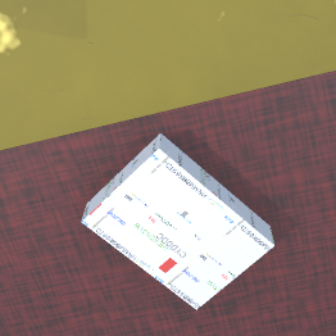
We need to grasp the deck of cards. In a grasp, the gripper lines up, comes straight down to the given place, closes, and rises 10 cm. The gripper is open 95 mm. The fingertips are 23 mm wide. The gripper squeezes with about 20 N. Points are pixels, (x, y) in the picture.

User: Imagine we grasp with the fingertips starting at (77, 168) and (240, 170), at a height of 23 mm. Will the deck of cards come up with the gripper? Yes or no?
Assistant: No
